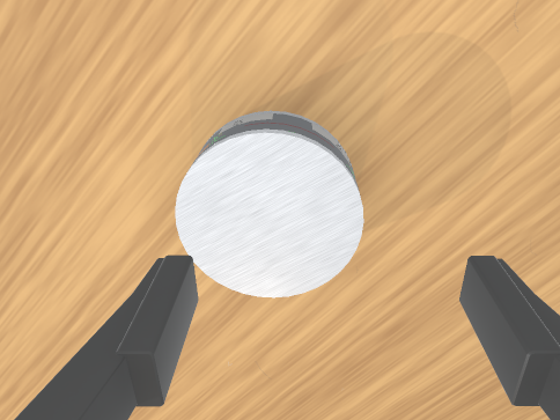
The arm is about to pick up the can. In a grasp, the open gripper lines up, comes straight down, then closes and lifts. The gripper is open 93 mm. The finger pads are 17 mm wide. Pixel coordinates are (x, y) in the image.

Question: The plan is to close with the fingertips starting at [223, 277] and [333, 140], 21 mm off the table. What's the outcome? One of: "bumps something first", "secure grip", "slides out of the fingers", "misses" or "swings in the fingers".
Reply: secure grip
